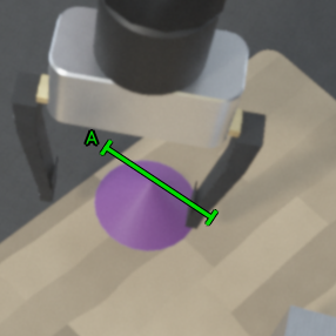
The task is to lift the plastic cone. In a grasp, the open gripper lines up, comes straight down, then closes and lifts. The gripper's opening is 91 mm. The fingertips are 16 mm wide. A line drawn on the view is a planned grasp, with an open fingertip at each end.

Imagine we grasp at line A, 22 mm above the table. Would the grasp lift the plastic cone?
No.
